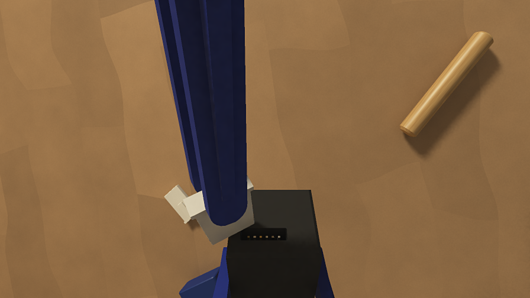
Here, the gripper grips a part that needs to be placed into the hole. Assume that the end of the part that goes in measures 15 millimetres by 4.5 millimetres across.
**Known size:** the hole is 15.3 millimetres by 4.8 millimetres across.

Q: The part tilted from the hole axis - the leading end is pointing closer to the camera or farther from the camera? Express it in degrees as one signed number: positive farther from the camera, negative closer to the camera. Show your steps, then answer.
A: Leading end at (231, 228)
10 mm back along its center line: (227, 218)
If it were straight, that would be at (228, 207)
The difference has a component of 9.2 px closer to the camera
At about 2.57 px/mm, that's 9.2 / 2.57 = 3.6 mm
Its rear end leans asin(3.6 / 10) = 21° that way, so its leading end points farther from the camera
Answer: 21
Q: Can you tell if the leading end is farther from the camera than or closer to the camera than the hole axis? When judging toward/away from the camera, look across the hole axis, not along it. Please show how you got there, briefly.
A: Leading end at (231, 228), hole at (263, 233)
Gap along the axis ≈ 2.0 mm
Pushed straight in, it lands at (231, 232)
Its miss has a component of 4.0 px farther from the camera
Scale that way ≈ 2.52 px/mm
Offset = 4.0 / 2.52 = 1.6 mm
Answer: Farther
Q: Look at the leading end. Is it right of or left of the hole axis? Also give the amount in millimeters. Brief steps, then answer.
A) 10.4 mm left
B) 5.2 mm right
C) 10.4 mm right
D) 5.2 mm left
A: Leading end at (231, 228), hole at (263, 233)
Gap along the axis ≈ 2.0 mm
Pushed straight in, it lands at (231, 232)
Its miss has a component of 32.1 px left
Scale that way ≈ 3.08 px/mm
Offset = 32.1 / 3.08 = 10.4 mm
Answer: A
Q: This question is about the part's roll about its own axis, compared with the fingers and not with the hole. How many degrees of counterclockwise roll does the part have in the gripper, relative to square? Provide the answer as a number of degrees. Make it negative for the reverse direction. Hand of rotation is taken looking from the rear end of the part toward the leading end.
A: -3
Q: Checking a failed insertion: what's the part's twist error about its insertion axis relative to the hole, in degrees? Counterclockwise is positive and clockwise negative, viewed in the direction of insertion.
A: 28°
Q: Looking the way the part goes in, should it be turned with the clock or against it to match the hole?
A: With it
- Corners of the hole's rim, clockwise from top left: (240, 227), (286, 227), (287, 240), (239, 240)
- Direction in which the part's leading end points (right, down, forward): [0.01, 0.53, 0.85]
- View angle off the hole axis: 37°
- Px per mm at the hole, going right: 3.1
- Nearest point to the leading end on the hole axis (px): (263, 229)
